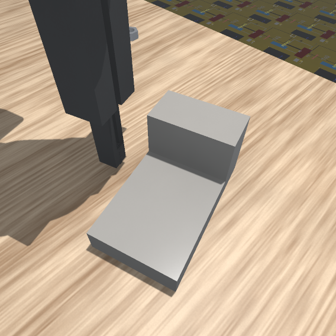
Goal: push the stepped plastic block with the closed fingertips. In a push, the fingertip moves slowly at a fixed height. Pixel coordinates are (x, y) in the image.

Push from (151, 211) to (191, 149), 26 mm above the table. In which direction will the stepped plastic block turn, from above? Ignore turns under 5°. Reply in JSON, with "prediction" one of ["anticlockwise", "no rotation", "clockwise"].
{"prediction": "no rotation"}
